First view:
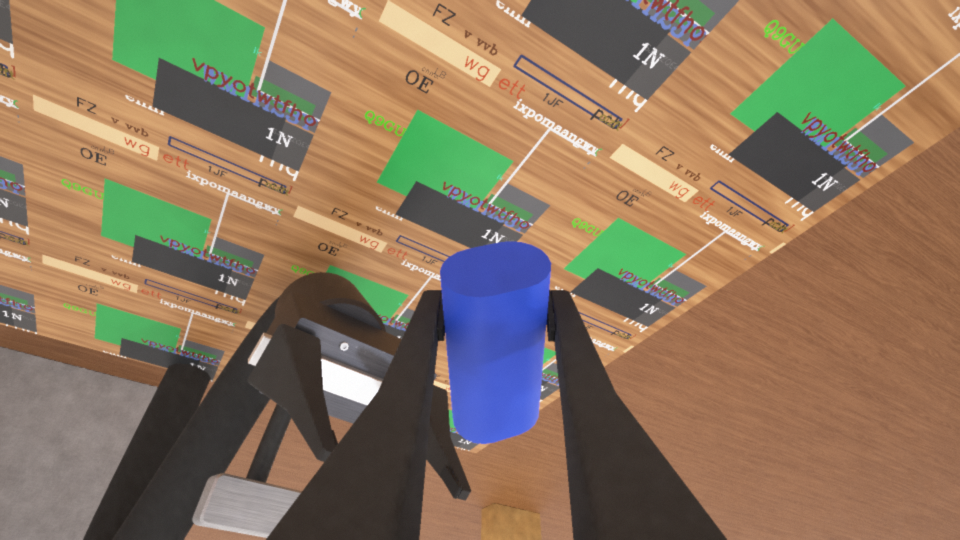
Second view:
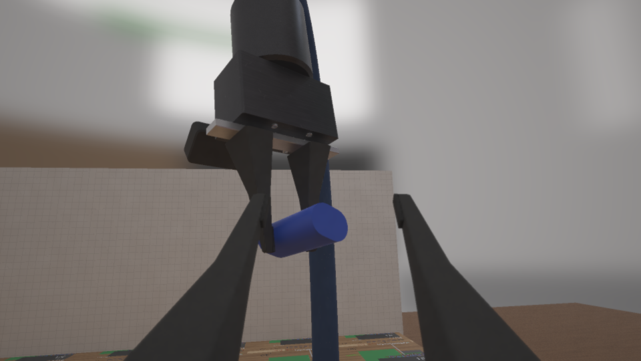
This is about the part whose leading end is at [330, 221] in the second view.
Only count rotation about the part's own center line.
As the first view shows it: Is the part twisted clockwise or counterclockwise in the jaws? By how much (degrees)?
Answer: Counterclockwise, 20°
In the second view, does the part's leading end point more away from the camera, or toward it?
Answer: Toward
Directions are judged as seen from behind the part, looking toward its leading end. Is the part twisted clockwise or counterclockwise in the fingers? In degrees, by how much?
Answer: Counterclockwise, 20°
